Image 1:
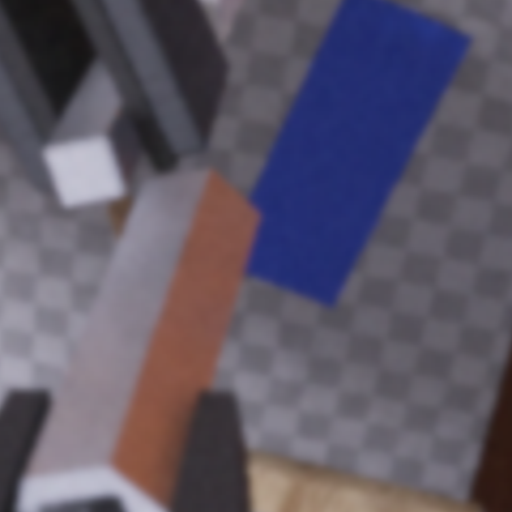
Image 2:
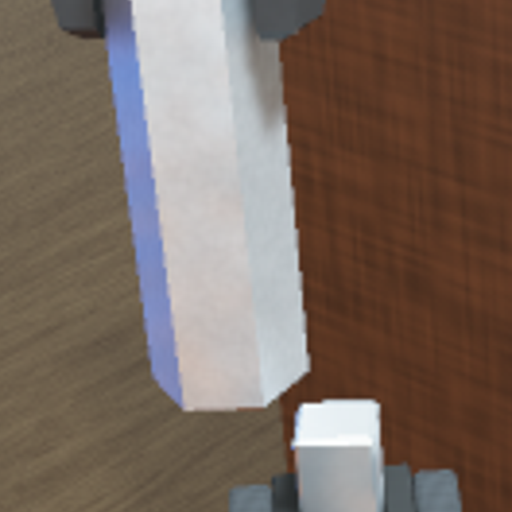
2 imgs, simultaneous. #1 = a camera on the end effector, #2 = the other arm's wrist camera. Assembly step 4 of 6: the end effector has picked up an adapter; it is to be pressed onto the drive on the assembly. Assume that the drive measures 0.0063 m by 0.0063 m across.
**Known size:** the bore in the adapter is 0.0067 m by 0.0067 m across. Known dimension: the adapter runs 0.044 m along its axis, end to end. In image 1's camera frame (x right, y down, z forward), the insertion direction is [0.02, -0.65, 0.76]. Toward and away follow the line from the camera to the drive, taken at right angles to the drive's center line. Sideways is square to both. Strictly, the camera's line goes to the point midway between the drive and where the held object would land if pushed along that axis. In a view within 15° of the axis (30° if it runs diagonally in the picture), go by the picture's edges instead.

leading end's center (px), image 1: (195, 224)
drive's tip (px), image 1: (83, 174)
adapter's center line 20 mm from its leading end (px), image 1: (153, 345)
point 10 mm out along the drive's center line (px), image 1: (56, 229)
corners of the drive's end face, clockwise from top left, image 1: (47, 154), (102, 143), (119, 194), (65, 204)
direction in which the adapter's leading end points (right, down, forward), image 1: [0.02, -0.65, 0.76]
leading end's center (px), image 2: (230, 377)
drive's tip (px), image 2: (335, 419)
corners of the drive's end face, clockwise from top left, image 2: (303, 403), (371, 400), (368, 436), (298, 438)
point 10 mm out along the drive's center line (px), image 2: (325, 305)
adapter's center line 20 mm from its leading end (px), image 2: (204, 147)
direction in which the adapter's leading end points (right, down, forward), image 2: [0.11, 0.79, 0.60]
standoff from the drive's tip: 0.2 mm
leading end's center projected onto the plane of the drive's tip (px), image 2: (231, 378)
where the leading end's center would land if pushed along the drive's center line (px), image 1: (195, 223)

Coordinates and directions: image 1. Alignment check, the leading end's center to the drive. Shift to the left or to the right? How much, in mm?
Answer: left, 11.4 mm

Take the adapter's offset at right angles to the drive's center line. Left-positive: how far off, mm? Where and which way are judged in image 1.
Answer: -11.4 mm

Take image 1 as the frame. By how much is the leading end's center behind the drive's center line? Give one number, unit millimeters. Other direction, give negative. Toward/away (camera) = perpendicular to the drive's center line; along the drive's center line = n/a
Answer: 0.2

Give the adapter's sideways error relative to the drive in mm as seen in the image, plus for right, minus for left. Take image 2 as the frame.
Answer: -8.0 mm

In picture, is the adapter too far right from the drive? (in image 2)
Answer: No
